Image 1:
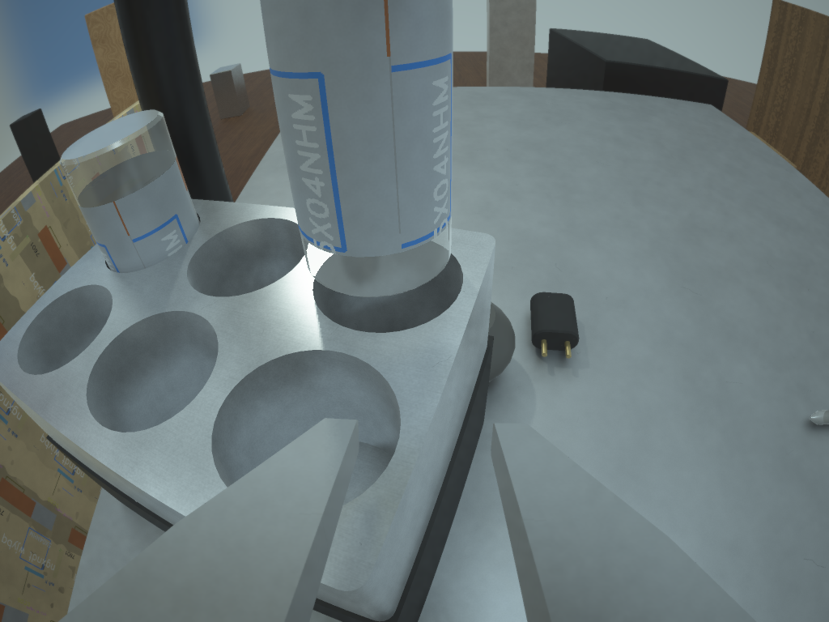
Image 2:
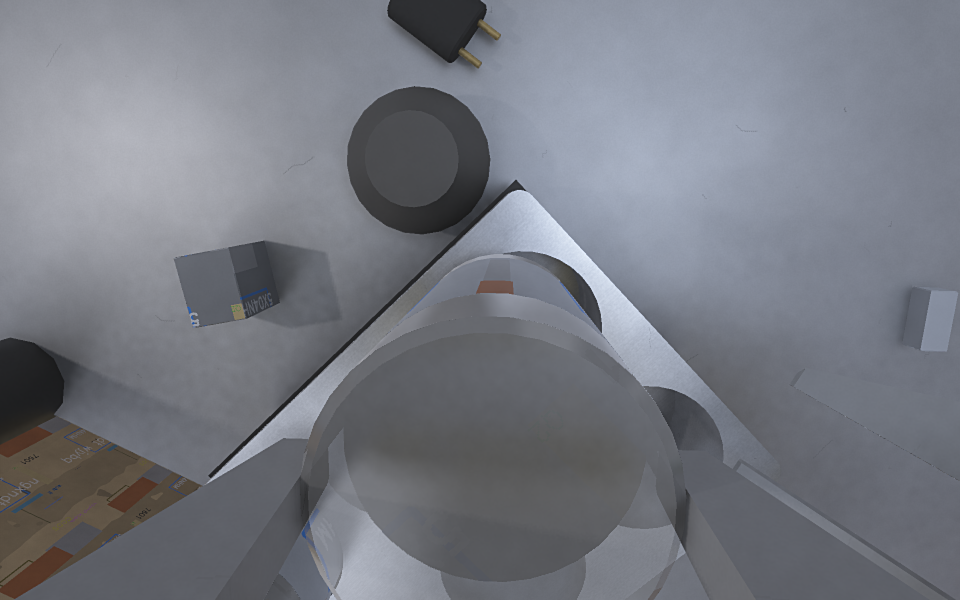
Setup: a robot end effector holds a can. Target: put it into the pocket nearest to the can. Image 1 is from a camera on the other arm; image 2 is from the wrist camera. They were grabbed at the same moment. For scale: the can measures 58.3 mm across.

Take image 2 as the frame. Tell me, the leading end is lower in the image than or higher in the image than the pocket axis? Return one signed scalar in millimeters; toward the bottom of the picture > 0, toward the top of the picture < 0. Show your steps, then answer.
Leading end at (500, 332), pocket at (522, 330)
Gap along the axis ≈ 6.5 mm
Pushed straight in, it lands at (500, 328)
Its miss has a component of 1.8 px toward the top of the picture
Scale that way ≈ 2.56 px/mm
Offset = 1.8 / 2.56 = 0.7 mm
Final answer: -0.7
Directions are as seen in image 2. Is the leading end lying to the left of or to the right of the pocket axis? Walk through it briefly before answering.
Leading end at (500, 332), pocket at (522, 330)
Gap along the axis ≈ 6.5 mm
Pushed straight in, it lands at (500, 328)
Its miss has a component of 22.1 px to the left
Scale that way ≈ 2.63 px/mm
Offset = 22.1 / 2.63 = 8.4 mm
Final answer: Left
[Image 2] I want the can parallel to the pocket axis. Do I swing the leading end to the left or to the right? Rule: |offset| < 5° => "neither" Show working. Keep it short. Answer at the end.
Leading end at (500, 332)
50 mm back along its center line: (497, 369)
If it were straight, that would be at (499, 374)
The difference has a component of 1.8 px to the left
At about 3.53 px/mm, that's 1.8 / 3.53 = 0.5 mm
Its rear end leans asin(0.5 / 50) = 1° that way, so its leading end points to the right
Final answer: neither
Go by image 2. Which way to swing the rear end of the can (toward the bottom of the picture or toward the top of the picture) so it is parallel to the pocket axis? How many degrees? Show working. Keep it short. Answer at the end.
Leading end at (500, 332)
50 mm back along its center line: (497, 369)
If it were straight, that would be at (499, 374)
The difference has a component of 5.2 px toward the top of the picture
At about 3.39 px/mm, that's 5.2 / 3.39 = 1.5 mm
Its rear end leans asin(1.5 / 50) = 2° that way, so its leading end points toward the bottom of the picture
Final answer: Down, 2°
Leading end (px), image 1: (378, 253)
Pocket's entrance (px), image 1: (387, 277)
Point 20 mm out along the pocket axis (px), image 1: (382, 236)
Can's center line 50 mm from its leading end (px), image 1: (367, 136)
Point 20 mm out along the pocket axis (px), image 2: (524, 343)
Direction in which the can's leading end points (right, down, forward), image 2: [0.05, -0.15, 0.99]
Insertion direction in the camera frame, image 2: [0.04, -0.18, 0.98]
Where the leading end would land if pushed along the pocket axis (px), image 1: (380, 265)
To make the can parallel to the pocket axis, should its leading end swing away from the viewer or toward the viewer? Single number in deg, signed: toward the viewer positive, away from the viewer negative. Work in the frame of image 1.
-1
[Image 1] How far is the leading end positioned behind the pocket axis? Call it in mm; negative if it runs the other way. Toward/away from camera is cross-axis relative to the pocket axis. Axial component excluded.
8.1
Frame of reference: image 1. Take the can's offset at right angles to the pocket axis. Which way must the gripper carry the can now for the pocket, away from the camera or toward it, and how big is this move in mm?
Toward the camera, 8.1 mm.
